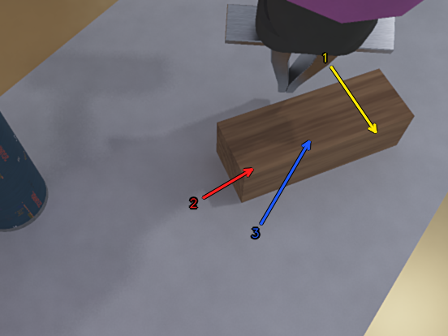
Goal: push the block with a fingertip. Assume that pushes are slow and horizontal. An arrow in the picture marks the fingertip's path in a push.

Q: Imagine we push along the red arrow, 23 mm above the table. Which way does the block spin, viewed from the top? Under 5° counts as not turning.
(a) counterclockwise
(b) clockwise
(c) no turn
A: c
